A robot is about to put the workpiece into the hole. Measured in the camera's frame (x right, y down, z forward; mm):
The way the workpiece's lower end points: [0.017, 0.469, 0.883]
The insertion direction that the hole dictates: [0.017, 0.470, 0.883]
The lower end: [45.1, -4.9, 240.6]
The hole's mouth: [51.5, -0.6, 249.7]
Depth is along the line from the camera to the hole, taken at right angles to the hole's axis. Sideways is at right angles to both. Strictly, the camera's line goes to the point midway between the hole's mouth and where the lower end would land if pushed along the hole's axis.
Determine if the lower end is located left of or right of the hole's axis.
Left

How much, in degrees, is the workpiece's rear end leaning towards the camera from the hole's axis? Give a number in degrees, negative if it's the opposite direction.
0

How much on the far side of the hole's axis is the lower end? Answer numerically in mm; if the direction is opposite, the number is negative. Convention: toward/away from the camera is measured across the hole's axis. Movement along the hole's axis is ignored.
-3
